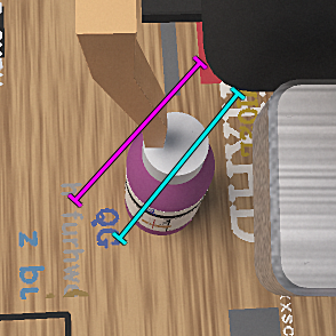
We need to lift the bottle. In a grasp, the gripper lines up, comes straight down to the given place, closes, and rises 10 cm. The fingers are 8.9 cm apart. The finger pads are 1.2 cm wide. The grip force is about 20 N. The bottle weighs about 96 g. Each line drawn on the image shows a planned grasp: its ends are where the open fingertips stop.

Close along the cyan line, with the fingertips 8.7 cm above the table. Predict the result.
It's held firmly, and lifts cleanly.
